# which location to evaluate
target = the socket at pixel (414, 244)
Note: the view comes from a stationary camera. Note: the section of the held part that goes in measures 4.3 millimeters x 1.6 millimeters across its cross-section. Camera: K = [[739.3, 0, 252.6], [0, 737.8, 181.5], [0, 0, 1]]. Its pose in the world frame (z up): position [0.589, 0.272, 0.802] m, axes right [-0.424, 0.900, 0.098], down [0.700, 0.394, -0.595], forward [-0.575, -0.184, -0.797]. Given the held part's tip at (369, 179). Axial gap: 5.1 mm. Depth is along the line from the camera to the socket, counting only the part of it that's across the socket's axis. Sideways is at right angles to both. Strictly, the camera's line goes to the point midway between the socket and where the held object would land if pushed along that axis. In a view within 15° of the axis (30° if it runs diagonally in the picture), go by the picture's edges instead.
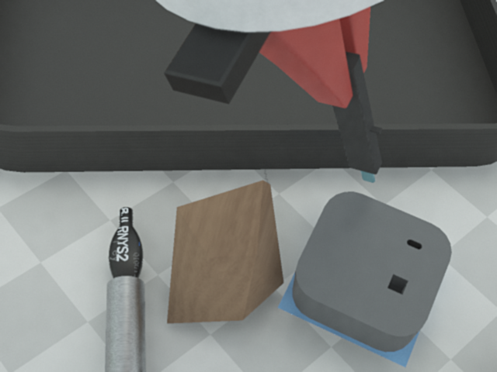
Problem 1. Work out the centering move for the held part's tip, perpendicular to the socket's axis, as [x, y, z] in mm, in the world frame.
[11.6, 20.7, -2.5]

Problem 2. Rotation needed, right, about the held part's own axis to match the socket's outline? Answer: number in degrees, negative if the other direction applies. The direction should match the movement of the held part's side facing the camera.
0

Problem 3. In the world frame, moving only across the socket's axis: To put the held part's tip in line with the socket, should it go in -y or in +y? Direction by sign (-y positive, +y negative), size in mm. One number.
-21

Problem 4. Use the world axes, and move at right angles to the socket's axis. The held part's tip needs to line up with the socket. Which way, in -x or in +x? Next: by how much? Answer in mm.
+x, 12 mm

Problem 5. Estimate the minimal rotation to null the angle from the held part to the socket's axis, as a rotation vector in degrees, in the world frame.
[-16, 0, 4]

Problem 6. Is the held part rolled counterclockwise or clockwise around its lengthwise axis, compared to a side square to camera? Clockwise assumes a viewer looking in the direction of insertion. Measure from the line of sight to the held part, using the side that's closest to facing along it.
clockwise

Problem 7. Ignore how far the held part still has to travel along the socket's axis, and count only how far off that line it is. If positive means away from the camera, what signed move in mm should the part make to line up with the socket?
-12 mm

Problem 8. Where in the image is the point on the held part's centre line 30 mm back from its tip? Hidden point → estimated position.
(355, 123)

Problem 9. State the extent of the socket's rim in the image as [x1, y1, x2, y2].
[406, 239, 422, 249]

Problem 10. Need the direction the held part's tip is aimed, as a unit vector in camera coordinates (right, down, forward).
[0.25, 0.52, 0.81]

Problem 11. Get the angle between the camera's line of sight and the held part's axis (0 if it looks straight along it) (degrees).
33°

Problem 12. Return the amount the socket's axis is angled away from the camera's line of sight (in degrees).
24°

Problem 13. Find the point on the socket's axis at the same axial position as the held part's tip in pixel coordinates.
(417, 238)

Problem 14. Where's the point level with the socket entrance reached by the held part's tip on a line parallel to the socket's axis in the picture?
(366, 186)

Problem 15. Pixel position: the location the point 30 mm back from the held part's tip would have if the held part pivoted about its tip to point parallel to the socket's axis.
(384, 132)
